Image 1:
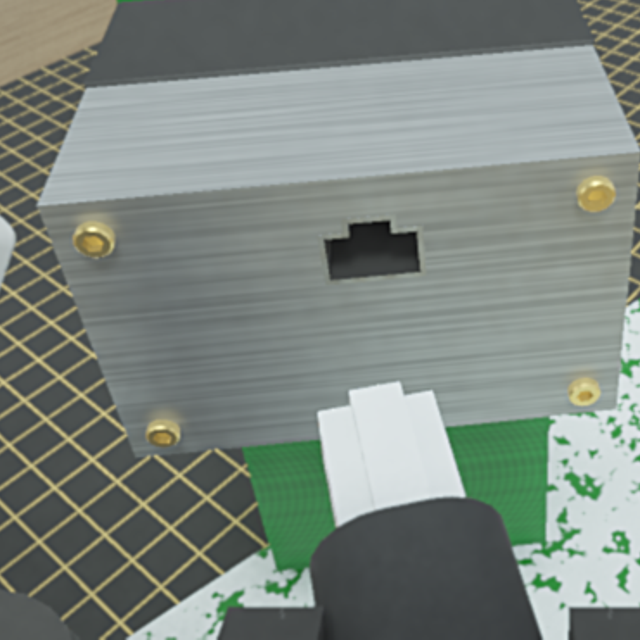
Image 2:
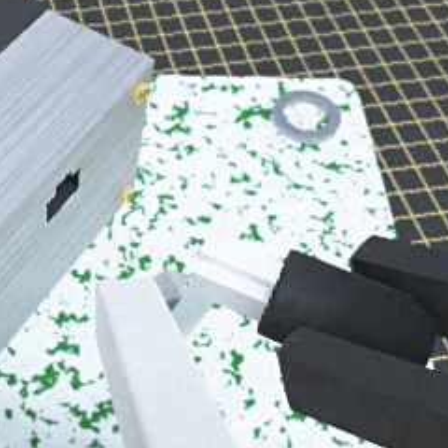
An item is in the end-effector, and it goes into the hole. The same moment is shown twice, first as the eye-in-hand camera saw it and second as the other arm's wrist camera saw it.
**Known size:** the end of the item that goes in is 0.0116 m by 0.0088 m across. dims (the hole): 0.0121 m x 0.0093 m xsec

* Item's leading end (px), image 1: [376, 421]
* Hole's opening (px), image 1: [373, 255]
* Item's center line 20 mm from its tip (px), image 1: [419, 596]
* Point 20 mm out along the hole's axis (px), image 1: [377, 366]
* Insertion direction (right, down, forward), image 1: [-0.09, -0.61, 0.79]
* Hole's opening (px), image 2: [63, 195]
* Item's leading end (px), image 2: [198, 258]
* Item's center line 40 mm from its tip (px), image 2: [406, 346]
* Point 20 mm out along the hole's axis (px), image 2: [143, 241]
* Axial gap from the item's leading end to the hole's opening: 31.9 mm
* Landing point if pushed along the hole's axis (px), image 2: [63, 183]
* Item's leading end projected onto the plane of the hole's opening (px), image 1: [369, 230]
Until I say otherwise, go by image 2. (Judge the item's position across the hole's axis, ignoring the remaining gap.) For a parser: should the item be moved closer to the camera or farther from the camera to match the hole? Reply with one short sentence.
It should be moved farther from the camera.
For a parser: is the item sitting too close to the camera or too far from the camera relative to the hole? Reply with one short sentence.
It is too close to the camera.
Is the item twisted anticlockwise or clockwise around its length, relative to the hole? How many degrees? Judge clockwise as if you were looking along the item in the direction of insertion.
Clockwise, 3°
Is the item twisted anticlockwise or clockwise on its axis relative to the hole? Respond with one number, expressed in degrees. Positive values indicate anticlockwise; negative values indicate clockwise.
-3
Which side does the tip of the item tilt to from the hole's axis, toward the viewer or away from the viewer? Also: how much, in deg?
Toward, 6°
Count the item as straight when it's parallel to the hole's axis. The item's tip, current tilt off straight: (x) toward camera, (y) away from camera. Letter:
x
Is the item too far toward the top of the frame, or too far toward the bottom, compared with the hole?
Too far toward the top
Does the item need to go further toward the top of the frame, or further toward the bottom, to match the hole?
Further toward the bottom
